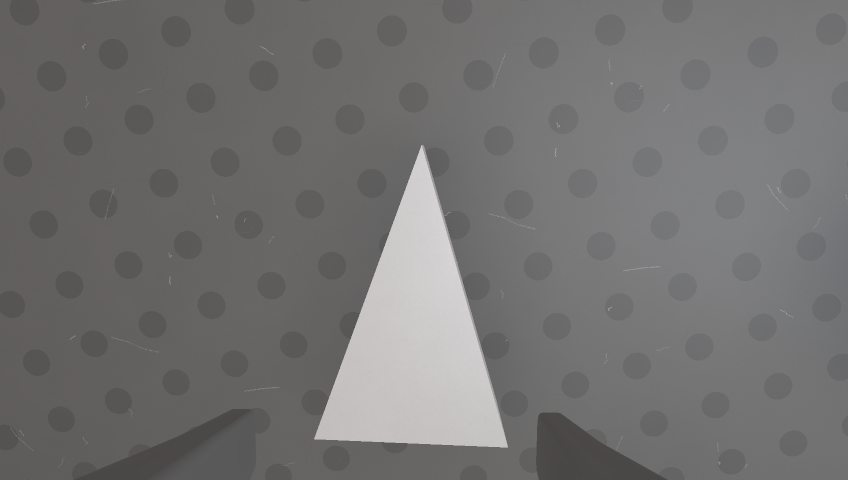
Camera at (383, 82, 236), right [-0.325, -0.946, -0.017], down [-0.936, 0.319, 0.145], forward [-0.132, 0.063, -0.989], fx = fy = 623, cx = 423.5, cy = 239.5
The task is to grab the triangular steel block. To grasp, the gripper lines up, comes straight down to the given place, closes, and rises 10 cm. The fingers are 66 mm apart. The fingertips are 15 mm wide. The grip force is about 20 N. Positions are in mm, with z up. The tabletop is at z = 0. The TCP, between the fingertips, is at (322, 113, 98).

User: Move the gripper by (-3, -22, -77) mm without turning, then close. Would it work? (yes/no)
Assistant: no

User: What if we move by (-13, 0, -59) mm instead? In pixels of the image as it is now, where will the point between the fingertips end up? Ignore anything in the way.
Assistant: (420, 393)

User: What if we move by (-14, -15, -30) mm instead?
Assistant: (469, 419)

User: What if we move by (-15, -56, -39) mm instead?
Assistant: (601, 368)

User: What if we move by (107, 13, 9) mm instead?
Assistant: (156, 1)

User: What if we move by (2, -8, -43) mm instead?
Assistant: (427, 358)

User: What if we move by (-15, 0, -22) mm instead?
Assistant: (419, 452)

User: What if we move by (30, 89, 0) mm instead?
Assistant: (1, 440)
